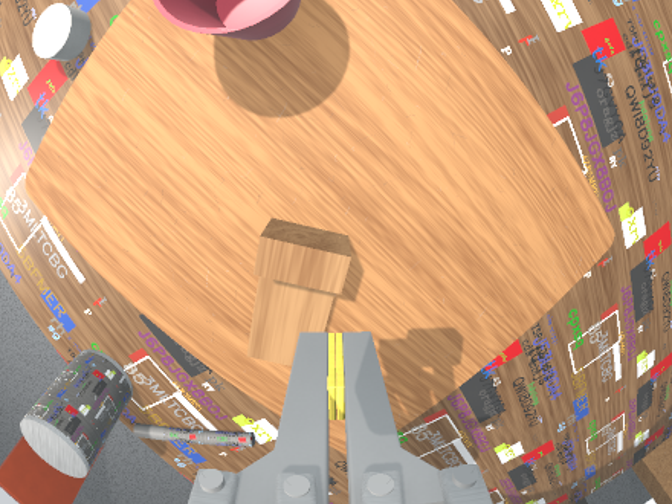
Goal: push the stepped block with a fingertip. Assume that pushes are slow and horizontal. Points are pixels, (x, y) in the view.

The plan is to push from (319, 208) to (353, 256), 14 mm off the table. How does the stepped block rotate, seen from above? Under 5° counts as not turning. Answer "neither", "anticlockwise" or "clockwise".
clockwise
